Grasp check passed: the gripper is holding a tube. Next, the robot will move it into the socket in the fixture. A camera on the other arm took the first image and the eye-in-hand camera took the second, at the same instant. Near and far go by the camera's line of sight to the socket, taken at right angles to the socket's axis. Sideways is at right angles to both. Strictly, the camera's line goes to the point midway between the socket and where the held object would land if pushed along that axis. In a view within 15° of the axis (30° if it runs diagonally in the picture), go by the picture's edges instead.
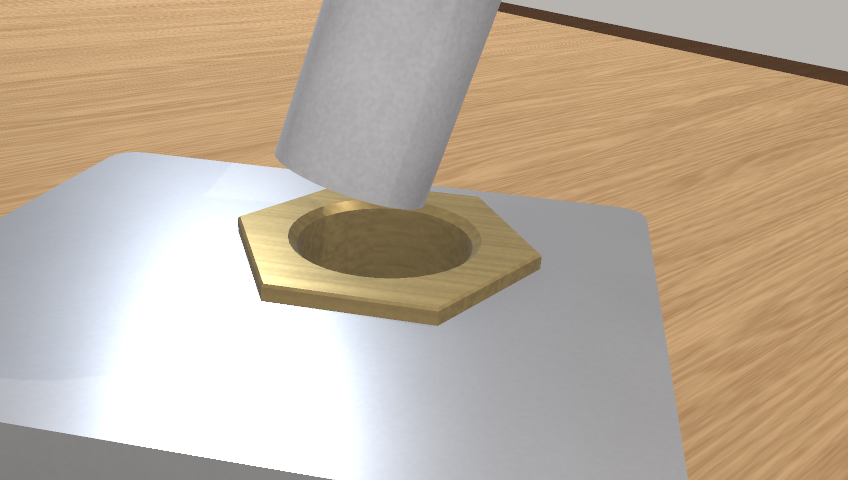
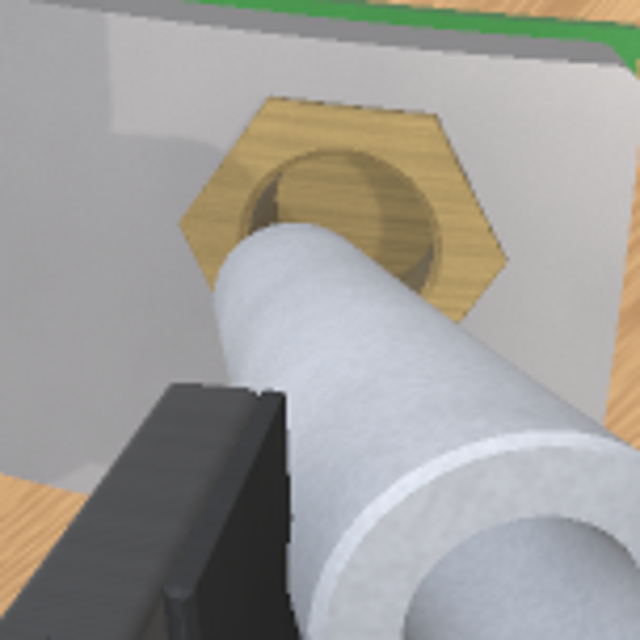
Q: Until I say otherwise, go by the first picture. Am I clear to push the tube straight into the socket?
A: Not yet. Tilt the tube's back end 18° left and 7° to the near side, pivoting on its tip. Shift the tube 5.8 mm right and 4.7 mm to the far side. Then guide it straight in.
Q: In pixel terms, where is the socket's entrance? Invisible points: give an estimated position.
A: [385, 234]
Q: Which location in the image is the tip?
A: [351, 177]
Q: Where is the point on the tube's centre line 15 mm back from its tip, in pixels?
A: [382, 86]
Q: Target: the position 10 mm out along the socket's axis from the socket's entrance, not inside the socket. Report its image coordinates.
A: [387, 178]
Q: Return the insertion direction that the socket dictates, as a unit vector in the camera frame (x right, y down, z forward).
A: [-0.05, 0.91, 0.42]
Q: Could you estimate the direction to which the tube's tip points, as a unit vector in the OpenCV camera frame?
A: [-0.35, 0.90, 0.26]
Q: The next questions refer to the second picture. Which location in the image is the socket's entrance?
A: [339, 246]
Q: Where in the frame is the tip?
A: [295, 302]
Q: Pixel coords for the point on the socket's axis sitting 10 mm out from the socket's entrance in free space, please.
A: [330, 266]
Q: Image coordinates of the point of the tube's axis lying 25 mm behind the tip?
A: [318, 335]
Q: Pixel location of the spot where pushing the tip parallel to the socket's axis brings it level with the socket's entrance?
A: [308, 277]
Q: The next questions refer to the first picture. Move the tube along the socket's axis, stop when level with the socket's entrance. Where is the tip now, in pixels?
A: [350, 245]
